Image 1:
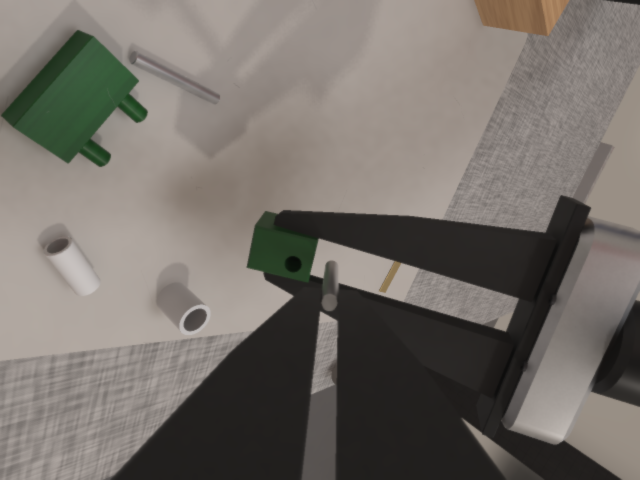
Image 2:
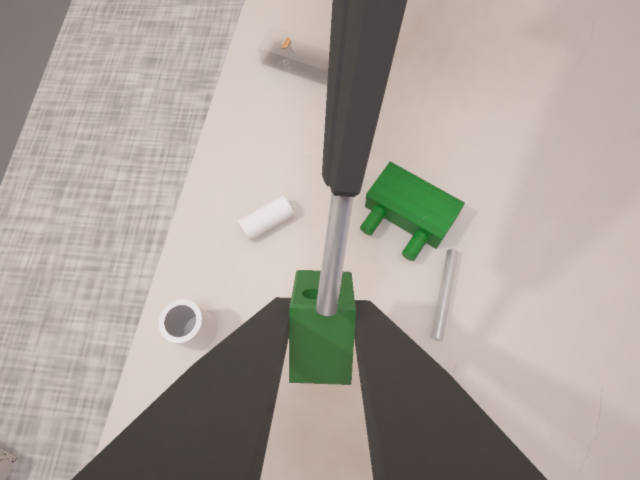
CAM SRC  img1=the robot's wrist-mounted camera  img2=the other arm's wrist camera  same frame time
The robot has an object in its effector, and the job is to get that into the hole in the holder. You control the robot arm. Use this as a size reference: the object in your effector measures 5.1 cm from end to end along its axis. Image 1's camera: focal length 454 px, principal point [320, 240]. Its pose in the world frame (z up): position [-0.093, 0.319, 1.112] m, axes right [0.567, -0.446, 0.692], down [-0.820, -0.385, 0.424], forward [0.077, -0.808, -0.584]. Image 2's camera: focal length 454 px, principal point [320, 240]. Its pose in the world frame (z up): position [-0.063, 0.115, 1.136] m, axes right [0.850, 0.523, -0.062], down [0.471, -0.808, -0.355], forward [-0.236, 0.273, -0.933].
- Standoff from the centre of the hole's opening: 2.9 mm
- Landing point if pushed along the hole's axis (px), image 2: [325, 319]
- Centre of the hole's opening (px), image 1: [293, 264]
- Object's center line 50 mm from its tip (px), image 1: [329, 301]
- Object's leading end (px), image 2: [326, 311]
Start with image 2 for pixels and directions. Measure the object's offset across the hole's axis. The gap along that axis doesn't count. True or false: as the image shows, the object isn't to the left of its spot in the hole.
True
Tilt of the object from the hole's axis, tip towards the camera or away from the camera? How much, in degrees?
Towards, 1 deg
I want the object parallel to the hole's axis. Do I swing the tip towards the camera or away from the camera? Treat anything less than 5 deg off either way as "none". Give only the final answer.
none
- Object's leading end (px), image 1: [331, 266]
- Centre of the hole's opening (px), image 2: [313, 293]
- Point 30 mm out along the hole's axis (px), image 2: [315, 212]
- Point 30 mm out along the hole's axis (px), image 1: [285, 288]
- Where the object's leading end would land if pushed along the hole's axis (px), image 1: [331, 264]
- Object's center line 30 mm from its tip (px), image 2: [338, 220]
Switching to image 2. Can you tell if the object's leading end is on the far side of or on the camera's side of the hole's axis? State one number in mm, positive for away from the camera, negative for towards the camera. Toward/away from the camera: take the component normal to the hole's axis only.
-18.4
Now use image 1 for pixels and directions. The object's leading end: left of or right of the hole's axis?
Right
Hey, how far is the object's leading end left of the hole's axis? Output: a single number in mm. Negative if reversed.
-18.5
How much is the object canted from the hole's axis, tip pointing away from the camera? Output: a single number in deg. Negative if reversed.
5
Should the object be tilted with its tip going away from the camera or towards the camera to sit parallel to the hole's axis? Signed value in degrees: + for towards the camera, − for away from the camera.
5
